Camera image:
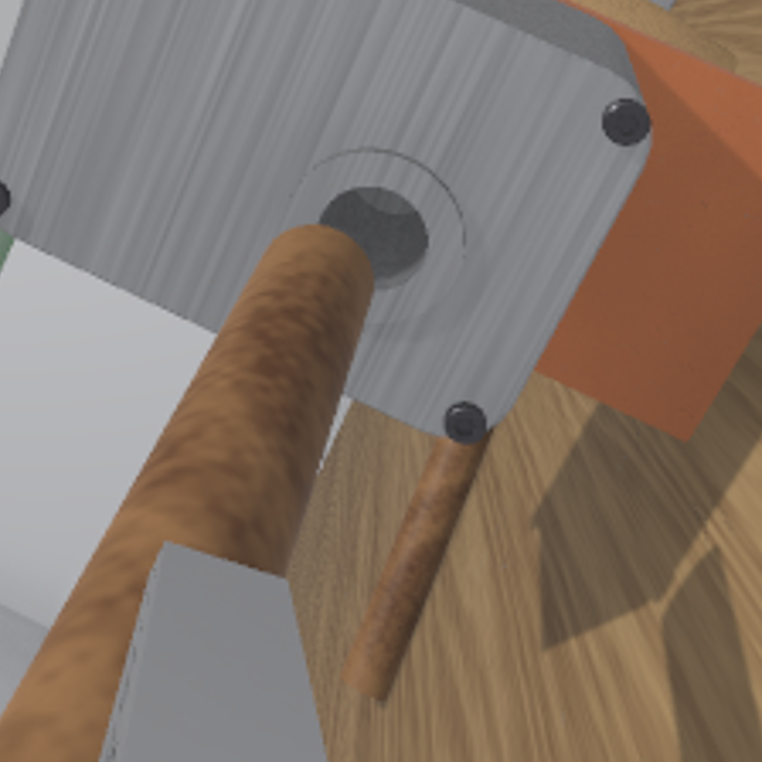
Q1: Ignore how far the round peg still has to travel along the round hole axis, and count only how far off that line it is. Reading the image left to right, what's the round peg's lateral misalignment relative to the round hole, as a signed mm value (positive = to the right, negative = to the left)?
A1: -5.3 mm
